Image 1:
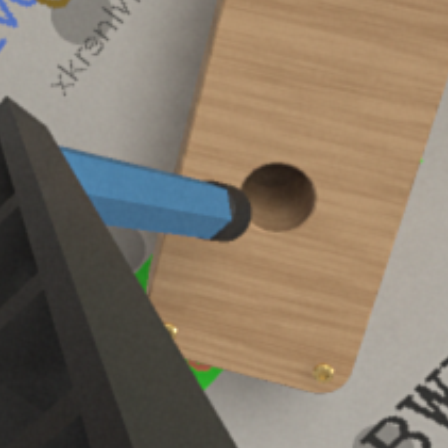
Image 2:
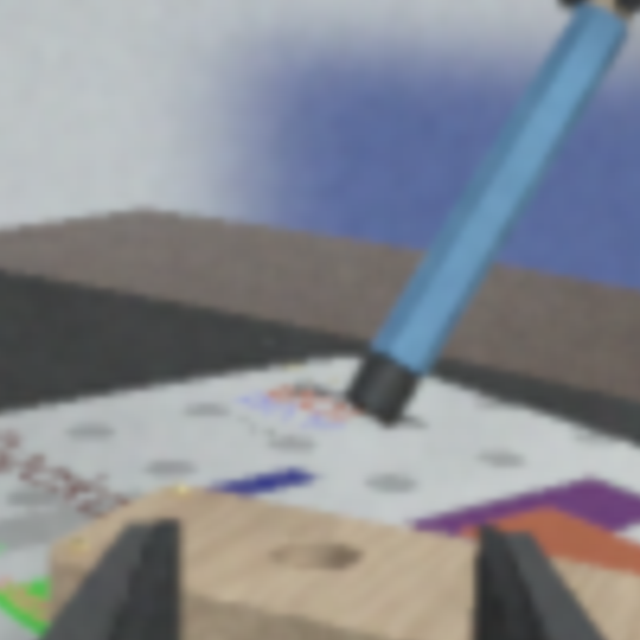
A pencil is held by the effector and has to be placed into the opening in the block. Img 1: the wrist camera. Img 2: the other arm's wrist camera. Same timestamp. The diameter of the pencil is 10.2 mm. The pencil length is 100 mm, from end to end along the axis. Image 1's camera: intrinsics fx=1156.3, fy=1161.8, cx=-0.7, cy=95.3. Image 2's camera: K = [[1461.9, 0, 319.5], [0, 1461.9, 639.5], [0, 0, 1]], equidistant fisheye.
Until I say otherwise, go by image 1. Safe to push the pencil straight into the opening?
Not yet. Swing the pencil's rear end 20° right and 27° away from the camera, pivoting on its leading end. Move the pencil 9.4 mm right and 5.9 mm away from the camera. Then guide it straight in.
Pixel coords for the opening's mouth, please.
(276, 198)
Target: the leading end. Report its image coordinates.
(226, 213)
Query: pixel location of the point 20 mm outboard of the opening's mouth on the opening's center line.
(281, 240)
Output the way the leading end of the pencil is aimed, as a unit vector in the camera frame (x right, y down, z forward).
[0.53, 0.15, 0.83]
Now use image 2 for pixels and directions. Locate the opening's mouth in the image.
(316, 553)
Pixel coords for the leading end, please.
(366, 415)
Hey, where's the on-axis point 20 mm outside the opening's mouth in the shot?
(321, 434)
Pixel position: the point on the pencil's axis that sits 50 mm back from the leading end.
(520, 158)
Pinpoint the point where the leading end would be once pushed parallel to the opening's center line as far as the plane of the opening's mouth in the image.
(359, 536)
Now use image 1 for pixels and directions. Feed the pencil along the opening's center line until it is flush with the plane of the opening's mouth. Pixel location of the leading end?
(226, 171)
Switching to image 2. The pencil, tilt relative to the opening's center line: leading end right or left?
Left
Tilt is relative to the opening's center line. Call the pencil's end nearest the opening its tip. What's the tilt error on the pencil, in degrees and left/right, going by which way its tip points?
28° left
